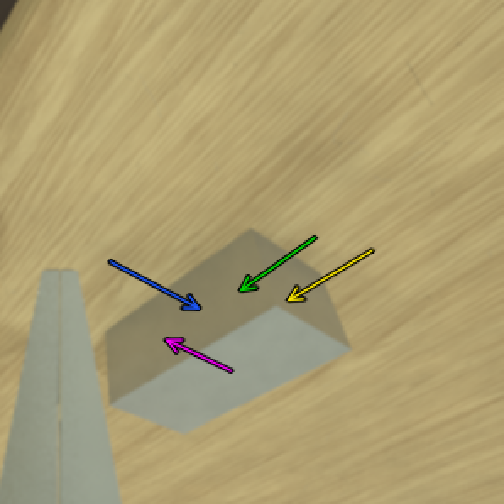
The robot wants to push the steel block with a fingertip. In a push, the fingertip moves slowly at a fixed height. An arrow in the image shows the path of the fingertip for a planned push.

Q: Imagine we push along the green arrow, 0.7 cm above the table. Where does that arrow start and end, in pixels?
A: From [315, 237] to [241, 290]

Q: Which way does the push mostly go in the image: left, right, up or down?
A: left

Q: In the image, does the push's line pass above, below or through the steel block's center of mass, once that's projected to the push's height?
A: Through it

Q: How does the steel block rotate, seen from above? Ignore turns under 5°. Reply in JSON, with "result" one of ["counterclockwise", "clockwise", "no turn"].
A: {"result": "no turn"}
